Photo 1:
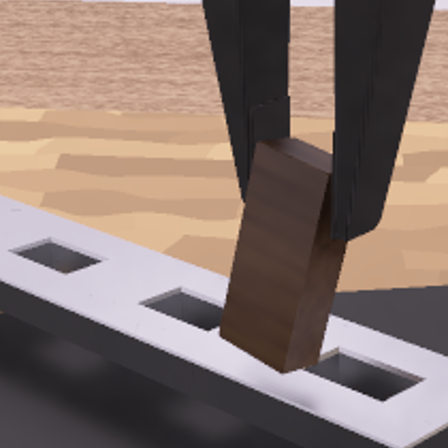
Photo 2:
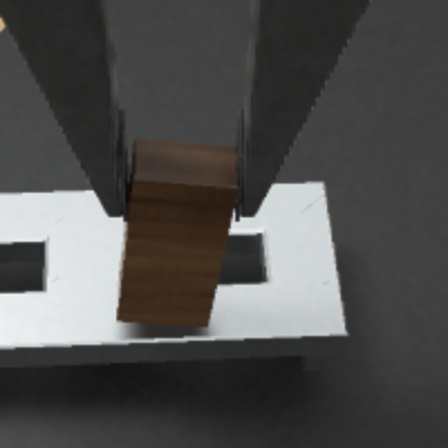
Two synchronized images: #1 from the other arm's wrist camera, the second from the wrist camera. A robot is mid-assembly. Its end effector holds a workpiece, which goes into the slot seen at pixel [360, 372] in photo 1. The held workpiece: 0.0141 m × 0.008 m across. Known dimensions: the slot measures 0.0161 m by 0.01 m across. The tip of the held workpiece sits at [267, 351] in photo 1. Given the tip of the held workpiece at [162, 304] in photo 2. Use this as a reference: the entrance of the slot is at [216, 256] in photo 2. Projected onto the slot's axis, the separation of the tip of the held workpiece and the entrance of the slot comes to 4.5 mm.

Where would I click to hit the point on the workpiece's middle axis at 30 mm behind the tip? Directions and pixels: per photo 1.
[309, 163]
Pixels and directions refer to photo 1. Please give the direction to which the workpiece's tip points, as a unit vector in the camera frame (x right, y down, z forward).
[-0.16, 0.84, 0.52]
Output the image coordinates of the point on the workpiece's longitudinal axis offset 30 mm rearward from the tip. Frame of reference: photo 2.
[185, 168]
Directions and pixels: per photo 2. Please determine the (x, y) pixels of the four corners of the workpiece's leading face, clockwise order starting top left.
[118, 282], [206, 288], [207, 328], [116, 322]
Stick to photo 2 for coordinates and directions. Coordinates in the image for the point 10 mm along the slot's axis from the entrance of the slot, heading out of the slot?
[218, 221]
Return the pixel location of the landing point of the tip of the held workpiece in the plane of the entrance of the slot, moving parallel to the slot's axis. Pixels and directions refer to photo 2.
[162, 319]
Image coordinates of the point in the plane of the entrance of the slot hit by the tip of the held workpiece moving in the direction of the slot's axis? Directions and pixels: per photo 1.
[266, 377]
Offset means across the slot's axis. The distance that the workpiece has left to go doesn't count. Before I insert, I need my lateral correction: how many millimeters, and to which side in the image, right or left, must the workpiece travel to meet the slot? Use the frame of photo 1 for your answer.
14.7 mm, right
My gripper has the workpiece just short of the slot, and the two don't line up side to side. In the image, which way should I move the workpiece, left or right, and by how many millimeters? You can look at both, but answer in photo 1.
Right, 14.7 mm
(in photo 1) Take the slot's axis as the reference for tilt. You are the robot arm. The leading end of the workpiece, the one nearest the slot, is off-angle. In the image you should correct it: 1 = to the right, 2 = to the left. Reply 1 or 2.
1
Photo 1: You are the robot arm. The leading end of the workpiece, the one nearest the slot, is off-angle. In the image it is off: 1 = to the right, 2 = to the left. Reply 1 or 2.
2
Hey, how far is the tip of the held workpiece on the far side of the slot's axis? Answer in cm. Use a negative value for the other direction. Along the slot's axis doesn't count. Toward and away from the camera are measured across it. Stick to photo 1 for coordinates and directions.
-0.35
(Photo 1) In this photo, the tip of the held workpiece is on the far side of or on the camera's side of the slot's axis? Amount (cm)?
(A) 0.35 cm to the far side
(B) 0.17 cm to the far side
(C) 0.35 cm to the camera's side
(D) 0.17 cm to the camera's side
C
